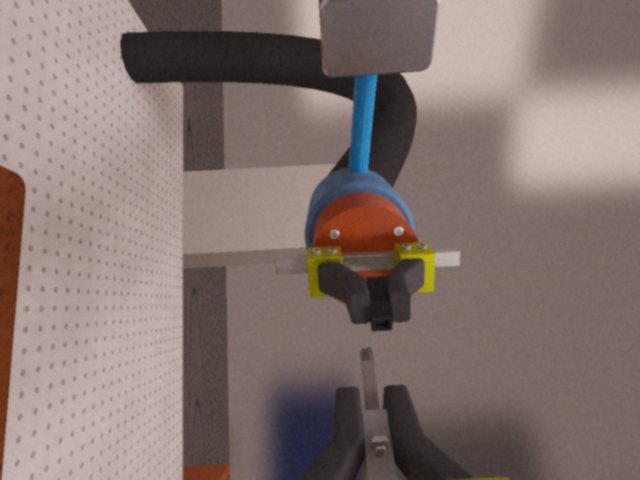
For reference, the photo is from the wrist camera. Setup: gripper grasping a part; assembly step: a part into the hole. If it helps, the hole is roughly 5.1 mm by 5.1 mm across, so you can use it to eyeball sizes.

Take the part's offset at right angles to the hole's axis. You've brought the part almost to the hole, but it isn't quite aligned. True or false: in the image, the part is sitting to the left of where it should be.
True

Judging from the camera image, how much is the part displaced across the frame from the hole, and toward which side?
7.7 mm toward the left

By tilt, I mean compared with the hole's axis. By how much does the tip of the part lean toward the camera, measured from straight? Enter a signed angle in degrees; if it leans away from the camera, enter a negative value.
3°

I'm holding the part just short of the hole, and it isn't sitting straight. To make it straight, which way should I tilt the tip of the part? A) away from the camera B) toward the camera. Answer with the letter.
A
